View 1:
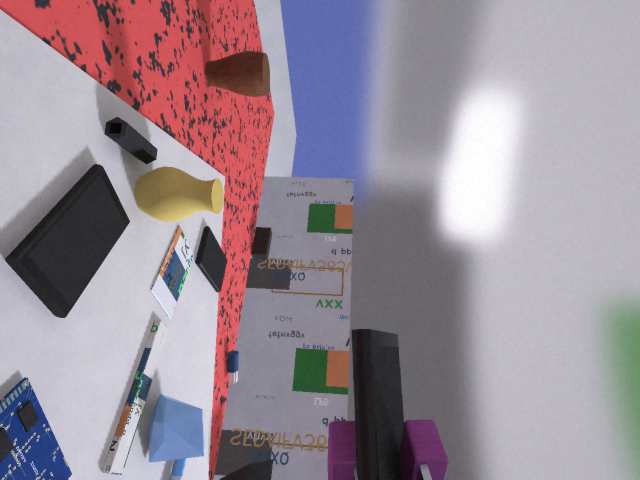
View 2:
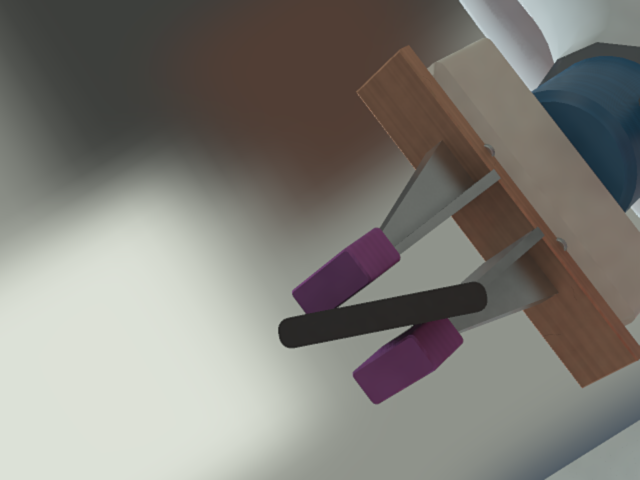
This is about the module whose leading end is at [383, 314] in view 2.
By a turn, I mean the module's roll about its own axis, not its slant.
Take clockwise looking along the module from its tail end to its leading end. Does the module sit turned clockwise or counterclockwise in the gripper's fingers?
Counterclockwise

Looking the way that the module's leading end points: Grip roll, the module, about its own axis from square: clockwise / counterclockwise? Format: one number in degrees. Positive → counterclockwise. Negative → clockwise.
+26
